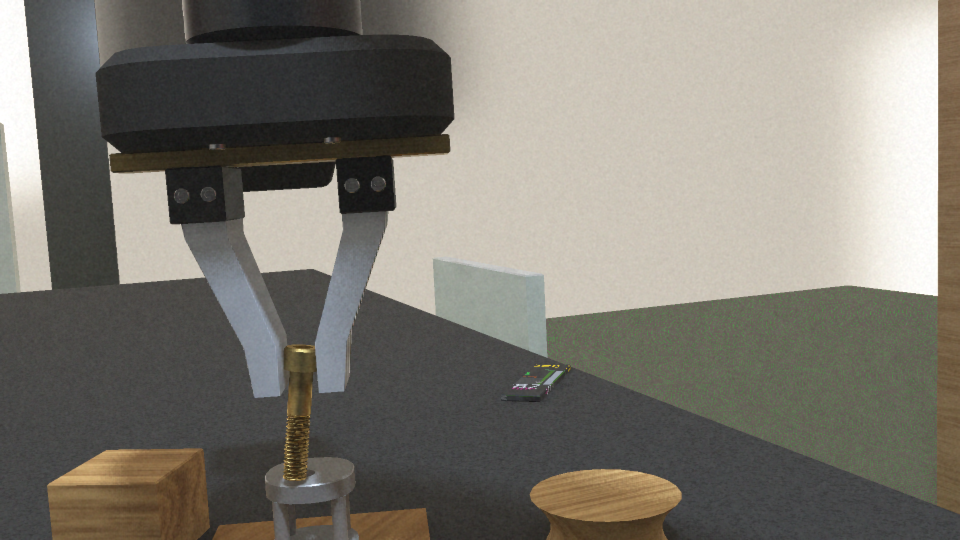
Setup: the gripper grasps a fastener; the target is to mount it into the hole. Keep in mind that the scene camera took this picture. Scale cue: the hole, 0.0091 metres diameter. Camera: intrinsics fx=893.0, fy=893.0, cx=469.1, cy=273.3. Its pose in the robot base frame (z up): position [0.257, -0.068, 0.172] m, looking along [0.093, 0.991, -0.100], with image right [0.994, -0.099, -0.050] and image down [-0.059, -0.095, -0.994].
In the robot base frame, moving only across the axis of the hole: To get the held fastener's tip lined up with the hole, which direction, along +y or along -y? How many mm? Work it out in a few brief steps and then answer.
Move right ≈ 2.4 mm, along [0.99, 0.11, 0.00]
Move to the far side ≈ 9.4 mm, along [-0.11, 0.99, 0.00]
y: 2.4 × 0.11 + 9.4 × 0.99 = 9.6 mm
Answer: +y, 9.6 mm

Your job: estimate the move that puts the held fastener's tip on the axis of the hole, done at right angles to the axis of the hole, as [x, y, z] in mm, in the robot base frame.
[1.3, 9.6, 0.0]

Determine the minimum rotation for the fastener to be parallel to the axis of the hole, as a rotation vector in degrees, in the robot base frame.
[2, -7, 0]

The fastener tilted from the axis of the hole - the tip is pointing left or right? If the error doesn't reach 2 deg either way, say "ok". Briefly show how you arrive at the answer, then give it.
Tip at [294, 477]
30 mm back along its center line: [300, 388]
If it were straight, that would be at [288, 389]
The difference has a component of 12.0 px right
At about 3.09 px/mm, that's 12.0 / 3.09 = 3.9 mm
Its top leans asin(3.9 / 30) = 7° that way, so its tip points left
Answer: Left

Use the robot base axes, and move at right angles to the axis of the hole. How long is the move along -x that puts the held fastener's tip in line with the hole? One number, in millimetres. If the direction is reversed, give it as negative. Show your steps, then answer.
Move right ≈ 2.4 mm, along [0.99, 0.11, 0.00]
Move to the far side ≈ 9.4 mm, along [-0.11, 0.99, 0.00]
x: 2.4 × 0.99 + 9.4 × -0.11 = 1.3 mm
Answer: -1.3

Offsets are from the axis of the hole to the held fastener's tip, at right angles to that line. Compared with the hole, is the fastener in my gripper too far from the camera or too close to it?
It's too close to the camera.

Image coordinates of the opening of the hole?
[301, 473]

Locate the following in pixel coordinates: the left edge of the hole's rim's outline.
[288, 475]

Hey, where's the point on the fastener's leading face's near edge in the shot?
[295, 481]

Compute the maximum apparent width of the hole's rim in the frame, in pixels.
27 px

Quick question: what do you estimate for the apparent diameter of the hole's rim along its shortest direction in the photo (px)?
8 px

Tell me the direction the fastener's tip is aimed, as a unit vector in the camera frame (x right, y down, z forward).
[-0.07, 1.00, 0.06]

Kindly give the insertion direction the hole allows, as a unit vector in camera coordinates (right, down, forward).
[0.05, 0.99, 0.10]

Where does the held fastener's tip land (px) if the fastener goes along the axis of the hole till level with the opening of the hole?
[295, 483]
